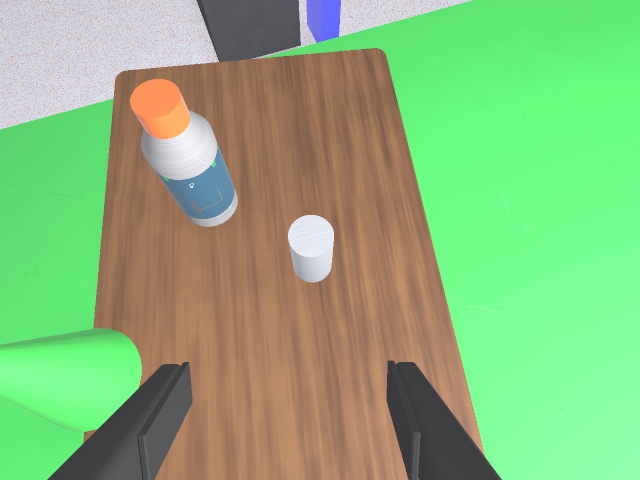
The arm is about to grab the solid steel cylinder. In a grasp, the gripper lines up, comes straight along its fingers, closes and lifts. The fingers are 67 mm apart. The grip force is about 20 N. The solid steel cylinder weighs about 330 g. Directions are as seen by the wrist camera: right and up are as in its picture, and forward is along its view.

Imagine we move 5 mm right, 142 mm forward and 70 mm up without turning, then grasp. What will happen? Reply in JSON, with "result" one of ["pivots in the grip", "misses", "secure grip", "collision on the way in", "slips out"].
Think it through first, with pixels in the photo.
Open fingertips: (264, 208) and (360, 208)
Their height above the table: 54 mm
Way in: clear.
The fingers overlap it by 11 mm from their tips.
They meet a corner or a slope.
That's too steep for friction to hold.
Answer: {"result": "slips out"}

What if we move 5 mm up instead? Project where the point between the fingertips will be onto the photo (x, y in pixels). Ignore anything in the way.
(289, 365)

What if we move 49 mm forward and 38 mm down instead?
(297, 426)

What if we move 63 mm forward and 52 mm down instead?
(298, 441)

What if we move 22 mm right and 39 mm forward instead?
(346, 349)

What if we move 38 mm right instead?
(399, 380)

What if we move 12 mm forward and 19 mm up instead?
(291, 318)

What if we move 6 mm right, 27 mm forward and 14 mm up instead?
(309, 324)

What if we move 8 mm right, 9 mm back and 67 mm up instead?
(312, 182)
